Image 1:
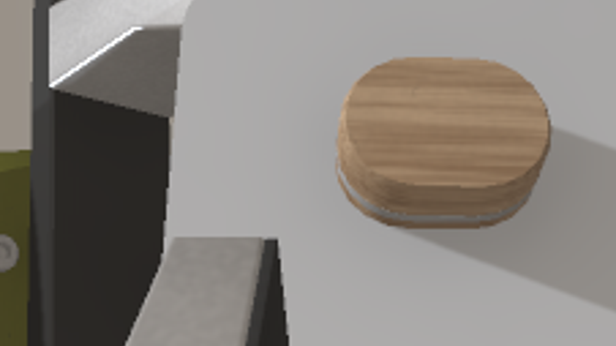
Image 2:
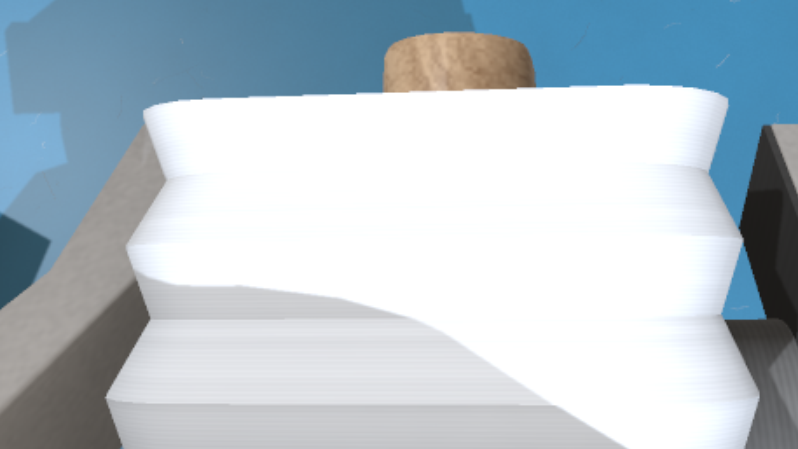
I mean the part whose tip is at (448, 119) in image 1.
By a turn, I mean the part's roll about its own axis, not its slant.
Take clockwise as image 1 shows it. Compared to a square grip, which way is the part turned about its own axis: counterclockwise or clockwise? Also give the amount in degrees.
6° clockwise
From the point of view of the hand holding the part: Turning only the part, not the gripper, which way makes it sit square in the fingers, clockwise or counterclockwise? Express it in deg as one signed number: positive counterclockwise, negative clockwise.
-6
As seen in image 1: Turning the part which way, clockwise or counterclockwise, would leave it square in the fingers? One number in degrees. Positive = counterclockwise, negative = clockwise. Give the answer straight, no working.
+6
